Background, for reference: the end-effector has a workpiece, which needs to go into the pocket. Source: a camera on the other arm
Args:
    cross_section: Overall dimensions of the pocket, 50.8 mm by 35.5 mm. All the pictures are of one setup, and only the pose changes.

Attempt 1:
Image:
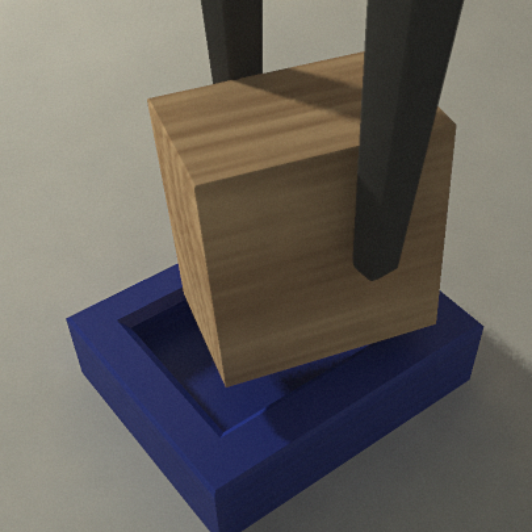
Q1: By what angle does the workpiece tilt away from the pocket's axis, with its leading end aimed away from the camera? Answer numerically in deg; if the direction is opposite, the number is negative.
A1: -4
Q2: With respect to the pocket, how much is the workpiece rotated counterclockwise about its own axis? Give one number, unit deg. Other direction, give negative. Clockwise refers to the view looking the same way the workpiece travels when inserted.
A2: -17

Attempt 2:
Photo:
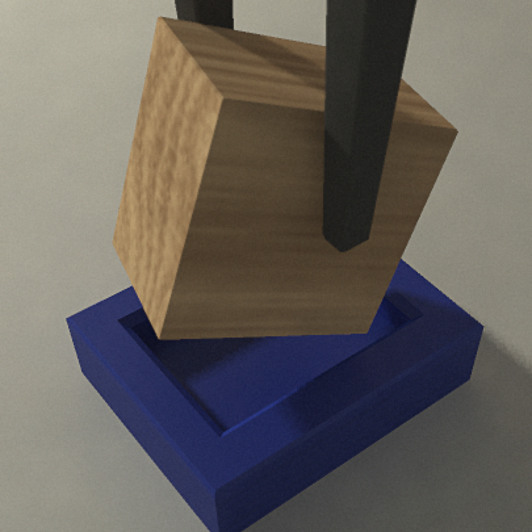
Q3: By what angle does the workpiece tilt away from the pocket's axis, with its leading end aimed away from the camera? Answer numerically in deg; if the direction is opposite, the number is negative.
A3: -11
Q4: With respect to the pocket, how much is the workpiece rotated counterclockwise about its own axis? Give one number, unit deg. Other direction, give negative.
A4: -14

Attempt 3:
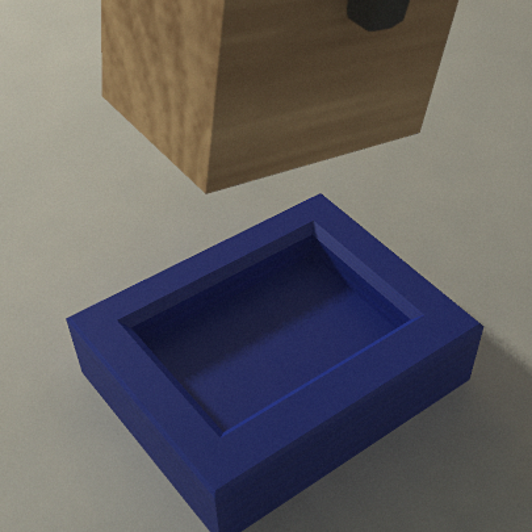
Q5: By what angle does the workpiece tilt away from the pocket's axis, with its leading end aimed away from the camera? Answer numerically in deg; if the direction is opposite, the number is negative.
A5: -5
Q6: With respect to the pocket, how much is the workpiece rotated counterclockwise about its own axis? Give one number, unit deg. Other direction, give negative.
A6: 0

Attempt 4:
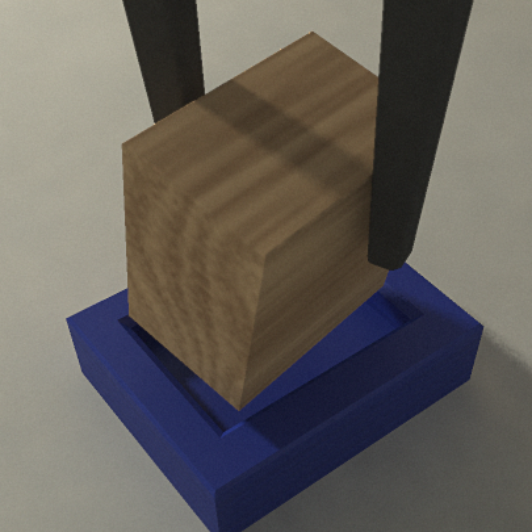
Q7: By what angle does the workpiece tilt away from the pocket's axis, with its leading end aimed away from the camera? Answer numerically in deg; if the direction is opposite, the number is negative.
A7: 7
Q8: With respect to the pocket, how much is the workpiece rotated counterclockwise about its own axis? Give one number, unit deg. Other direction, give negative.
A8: 11

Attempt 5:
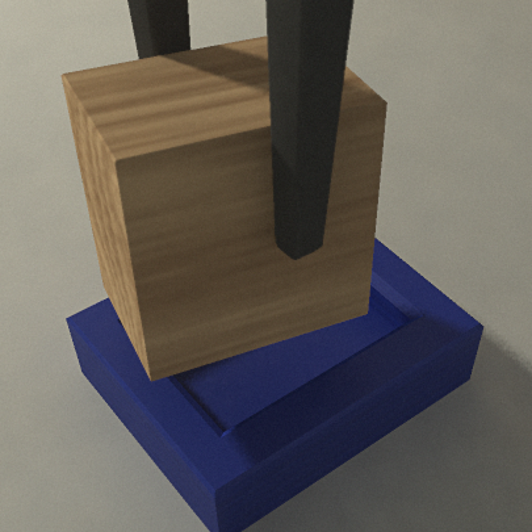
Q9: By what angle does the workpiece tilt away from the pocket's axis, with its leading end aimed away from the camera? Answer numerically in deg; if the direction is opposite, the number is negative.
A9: -6
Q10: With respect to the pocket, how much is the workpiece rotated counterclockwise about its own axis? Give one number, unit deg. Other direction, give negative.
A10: -12
